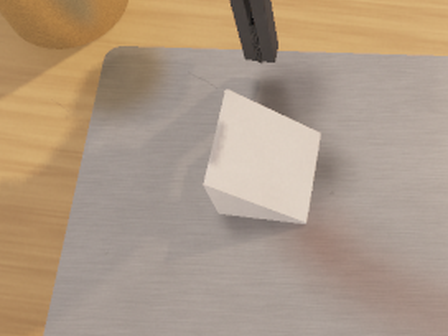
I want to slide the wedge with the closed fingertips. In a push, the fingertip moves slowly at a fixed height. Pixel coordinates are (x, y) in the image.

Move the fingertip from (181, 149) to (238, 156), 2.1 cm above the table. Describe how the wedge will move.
It slides along with almost no turn.
